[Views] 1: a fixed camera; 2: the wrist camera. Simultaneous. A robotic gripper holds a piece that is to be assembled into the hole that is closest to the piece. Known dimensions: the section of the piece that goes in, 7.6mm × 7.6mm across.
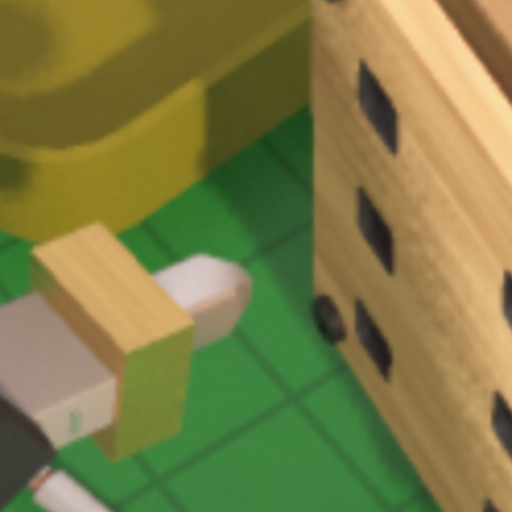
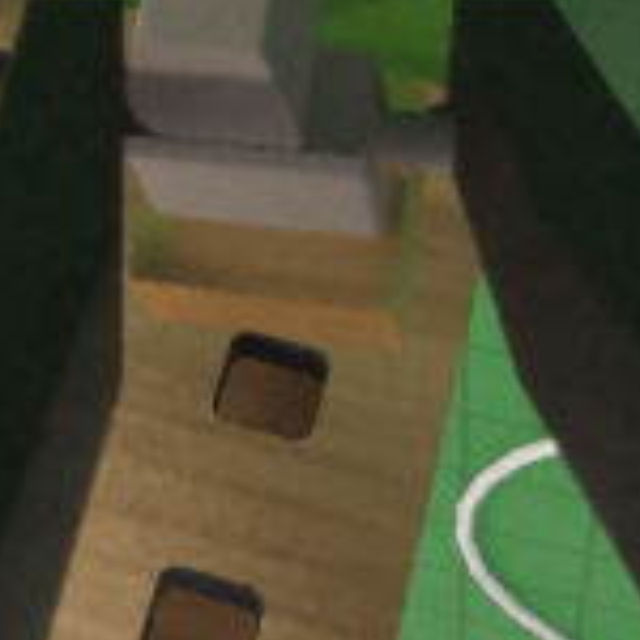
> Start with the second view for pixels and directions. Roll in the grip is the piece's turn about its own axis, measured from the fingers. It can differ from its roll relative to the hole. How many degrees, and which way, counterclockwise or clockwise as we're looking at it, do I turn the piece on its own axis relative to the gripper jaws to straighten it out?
11 degrees counterclockwise

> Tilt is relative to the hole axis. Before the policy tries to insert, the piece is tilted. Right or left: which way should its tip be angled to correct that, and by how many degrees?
Left, 10 degrees

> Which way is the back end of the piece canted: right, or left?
It's canted left.

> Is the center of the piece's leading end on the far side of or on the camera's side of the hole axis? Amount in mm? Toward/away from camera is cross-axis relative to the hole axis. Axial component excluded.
Far side, 2 mm

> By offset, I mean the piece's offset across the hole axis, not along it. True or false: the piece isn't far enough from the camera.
False

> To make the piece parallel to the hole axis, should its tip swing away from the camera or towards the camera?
Towards

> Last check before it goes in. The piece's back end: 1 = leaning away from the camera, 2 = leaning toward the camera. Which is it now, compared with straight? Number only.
2
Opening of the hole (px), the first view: [375, 231]
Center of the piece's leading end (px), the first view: [243, 281]
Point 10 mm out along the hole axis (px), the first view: [299, 264]
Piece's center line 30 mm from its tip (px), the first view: [27, 377]
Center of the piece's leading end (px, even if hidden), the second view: [315, 283]
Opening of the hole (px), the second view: [271, 384]
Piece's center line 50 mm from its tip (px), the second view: [215, 16]
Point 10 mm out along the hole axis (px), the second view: [278, 333]
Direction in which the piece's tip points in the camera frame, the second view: [0.20, 0.43, 0.88]
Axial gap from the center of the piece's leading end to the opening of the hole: 16 mm
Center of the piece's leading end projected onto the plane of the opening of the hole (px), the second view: [301, 371]
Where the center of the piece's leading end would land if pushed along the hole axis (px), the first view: [366, 228]

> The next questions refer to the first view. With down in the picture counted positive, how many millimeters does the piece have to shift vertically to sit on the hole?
1 mm
